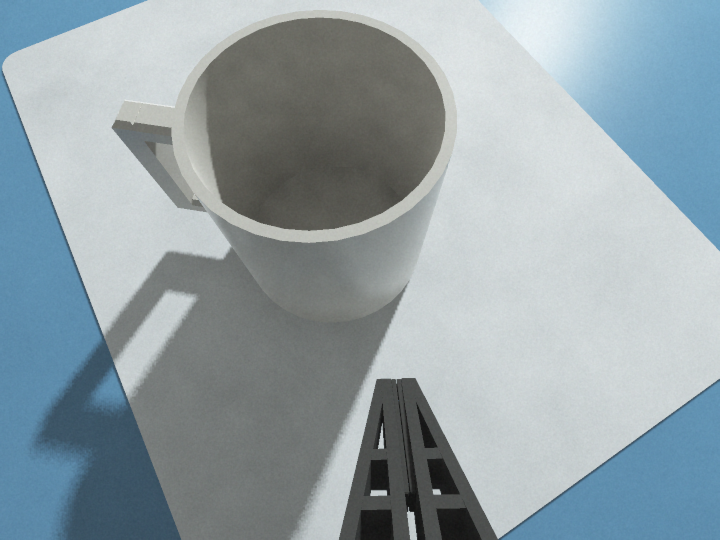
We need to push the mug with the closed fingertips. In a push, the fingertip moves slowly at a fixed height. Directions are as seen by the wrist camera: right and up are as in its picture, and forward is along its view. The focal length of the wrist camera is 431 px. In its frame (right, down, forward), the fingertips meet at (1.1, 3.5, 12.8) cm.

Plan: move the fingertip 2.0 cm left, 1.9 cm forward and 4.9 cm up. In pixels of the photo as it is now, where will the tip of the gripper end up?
(331, 227)

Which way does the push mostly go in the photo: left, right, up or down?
up

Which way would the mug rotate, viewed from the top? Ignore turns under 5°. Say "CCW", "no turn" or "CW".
no turn

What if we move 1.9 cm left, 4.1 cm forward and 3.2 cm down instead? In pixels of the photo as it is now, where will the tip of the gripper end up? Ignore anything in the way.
(339, 439)

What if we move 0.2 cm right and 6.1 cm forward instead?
(389, 349)

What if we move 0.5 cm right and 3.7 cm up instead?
(411, 263)

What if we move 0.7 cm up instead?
(395, 364)

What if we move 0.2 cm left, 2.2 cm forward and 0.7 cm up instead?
(383, 348)
